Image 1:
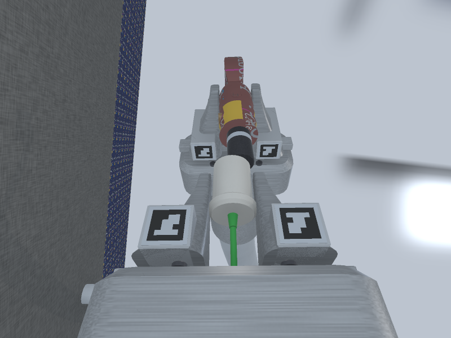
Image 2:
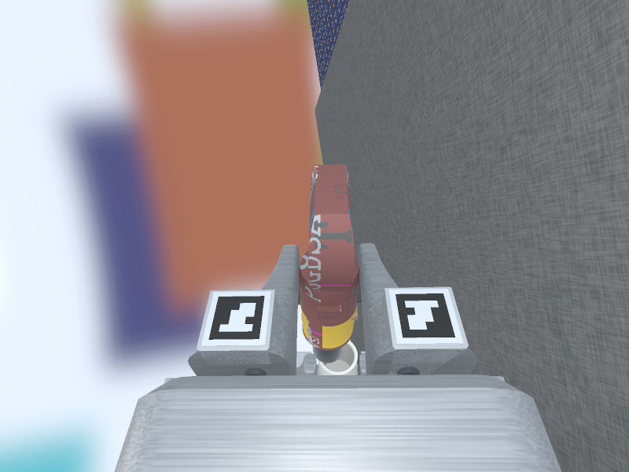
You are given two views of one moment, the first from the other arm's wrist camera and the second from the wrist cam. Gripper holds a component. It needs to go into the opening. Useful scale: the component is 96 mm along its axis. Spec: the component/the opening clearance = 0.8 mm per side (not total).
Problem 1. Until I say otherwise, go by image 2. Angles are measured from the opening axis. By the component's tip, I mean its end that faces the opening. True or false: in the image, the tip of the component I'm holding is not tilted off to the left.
False
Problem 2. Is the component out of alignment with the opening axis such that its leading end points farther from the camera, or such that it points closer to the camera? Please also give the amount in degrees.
0°
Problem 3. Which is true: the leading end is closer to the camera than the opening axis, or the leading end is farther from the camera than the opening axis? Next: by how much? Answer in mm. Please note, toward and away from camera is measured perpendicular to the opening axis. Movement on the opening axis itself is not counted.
2.2 mm farther
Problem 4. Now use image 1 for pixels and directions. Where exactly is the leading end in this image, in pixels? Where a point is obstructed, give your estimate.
[241, 163]
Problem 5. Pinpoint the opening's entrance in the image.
[231, 168]
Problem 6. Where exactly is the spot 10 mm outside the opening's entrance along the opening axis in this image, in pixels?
[231, 154]
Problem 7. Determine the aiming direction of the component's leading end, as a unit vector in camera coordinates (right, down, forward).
[0.02, 0.73, -0.68]
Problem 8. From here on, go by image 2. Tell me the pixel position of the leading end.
[327, 349]
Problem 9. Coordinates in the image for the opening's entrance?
[337, 355]
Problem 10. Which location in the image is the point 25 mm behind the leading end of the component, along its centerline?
[328, 322]
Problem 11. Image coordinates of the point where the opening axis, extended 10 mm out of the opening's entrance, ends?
[337, 344]
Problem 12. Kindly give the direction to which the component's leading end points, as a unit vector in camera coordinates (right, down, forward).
[0.01, 0.69, 0.73]
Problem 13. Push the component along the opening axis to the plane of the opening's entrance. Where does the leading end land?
[327, 350]
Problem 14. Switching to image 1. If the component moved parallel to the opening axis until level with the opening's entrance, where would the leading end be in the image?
[241, 164]
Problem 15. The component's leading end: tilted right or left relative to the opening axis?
right
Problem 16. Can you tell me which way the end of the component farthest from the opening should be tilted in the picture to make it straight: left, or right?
Right
